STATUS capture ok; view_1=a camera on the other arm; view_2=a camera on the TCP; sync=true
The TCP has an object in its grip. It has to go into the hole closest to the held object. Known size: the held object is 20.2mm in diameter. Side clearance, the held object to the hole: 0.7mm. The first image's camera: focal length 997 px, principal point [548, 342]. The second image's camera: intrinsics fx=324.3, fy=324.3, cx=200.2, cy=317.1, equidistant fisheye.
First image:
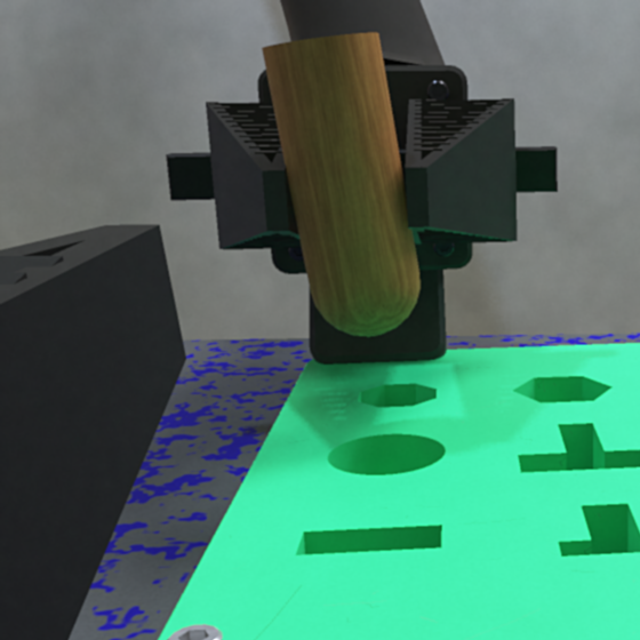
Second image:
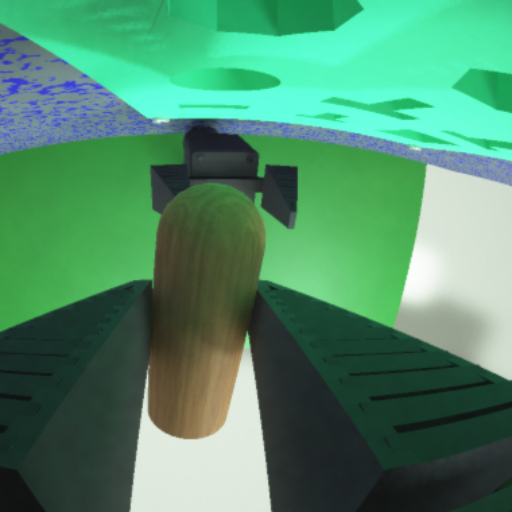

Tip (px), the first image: [374, 333]
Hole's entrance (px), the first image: [387, 453]
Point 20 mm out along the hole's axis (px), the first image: [381, 349]
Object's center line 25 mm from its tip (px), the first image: [350, 201]
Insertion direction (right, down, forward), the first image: [0.01, 0.97, 0.25]
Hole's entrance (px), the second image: [225, 81]
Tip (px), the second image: [218, 184]
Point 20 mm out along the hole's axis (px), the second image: [224, 176]
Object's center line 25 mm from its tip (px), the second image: [201, 309]
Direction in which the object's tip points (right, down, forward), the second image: [0.12, -0.87, -0.48]
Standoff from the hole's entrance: 20.9 mm
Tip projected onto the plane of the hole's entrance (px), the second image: [219, 70]
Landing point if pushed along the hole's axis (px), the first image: [380, 438]
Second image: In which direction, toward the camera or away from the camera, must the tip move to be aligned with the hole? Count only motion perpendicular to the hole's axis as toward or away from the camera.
Away
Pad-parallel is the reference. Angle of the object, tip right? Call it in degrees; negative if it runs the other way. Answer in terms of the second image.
7
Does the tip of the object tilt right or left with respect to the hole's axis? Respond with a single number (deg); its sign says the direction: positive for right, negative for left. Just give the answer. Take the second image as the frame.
7
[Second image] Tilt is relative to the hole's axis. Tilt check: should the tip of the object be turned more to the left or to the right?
left
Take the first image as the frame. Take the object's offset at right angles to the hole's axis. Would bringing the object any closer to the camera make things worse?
No
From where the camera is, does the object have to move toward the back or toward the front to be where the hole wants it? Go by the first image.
front
